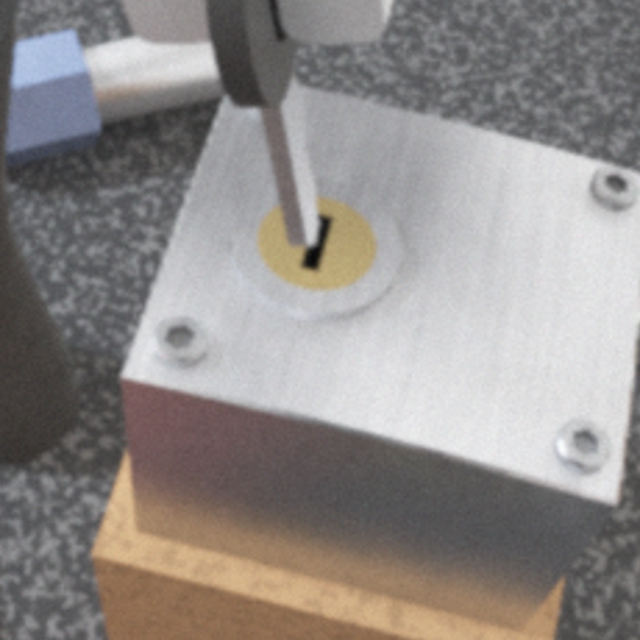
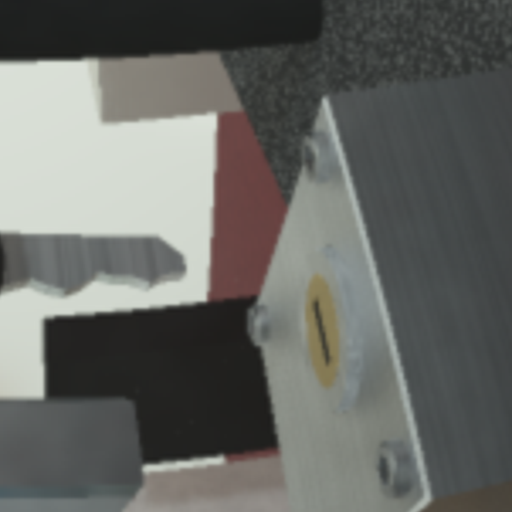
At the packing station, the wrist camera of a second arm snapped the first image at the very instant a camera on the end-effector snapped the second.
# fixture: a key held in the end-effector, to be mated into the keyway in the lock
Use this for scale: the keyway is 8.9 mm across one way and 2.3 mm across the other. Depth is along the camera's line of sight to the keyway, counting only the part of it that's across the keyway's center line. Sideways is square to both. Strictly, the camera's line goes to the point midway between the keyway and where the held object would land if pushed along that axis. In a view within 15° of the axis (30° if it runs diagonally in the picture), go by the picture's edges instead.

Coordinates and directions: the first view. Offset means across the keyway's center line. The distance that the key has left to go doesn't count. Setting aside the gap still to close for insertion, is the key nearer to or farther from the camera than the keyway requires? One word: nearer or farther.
nearer
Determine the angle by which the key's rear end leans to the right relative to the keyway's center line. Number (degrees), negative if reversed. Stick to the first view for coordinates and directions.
-12
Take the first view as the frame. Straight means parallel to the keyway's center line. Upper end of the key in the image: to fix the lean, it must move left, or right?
right
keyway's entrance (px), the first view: [317, 242]
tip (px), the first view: [307, 233]
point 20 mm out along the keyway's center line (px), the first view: [333, 132]
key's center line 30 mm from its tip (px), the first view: [265, 15]
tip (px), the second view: [183, 267]
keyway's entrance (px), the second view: [321, 330]
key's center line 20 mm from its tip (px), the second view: [27, 265]
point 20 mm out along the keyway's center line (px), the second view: [162, 351]
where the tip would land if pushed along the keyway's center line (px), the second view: [304, 252]
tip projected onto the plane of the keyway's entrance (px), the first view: [295, 316]
